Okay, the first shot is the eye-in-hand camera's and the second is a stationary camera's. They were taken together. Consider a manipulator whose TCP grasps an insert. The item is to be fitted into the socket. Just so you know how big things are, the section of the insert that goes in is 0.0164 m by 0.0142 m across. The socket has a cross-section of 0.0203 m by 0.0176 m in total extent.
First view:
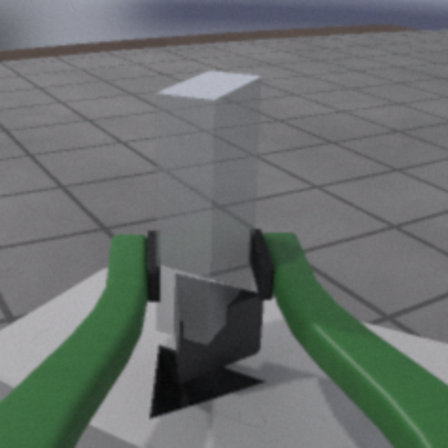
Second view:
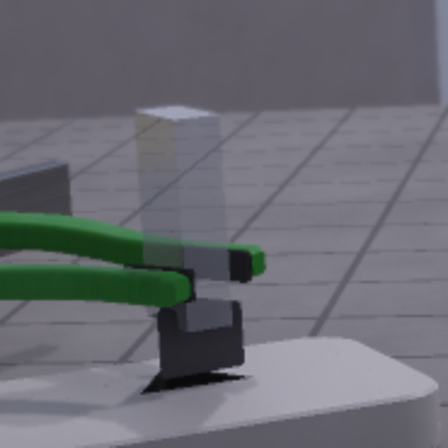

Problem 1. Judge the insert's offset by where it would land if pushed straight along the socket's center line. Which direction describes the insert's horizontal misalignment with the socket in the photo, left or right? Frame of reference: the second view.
Right
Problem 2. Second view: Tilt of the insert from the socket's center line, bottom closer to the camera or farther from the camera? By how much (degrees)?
0.0 deg
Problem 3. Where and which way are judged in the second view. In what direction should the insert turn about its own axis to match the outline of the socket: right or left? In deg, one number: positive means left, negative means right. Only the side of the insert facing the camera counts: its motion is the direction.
+5.5
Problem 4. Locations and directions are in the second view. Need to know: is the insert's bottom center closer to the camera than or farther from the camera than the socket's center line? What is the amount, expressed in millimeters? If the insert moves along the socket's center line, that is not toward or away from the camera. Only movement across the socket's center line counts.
closer, 4 mm
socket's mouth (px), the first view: (191, 380)
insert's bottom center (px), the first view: (204, 355)
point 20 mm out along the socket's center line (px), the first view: (194, 274)
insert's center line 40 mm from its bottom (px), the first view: (211, 125)
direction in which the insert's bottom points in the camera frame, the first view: [0.01, 0.95, 0.30]
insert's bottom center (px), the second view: (192, 367)
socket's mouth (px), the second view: (186, 378)
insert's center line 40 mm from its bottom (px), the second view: (178, 147)
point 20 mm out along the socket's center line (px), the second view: (179, 270)
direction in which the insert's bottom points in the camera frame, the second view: [0.06, 0.99, 0.10]
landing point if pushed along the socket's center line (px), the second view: (193, 383)
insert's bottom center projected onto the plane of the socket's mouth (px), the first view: (203, 369)
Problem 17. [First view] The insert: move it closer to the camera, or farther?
Closer
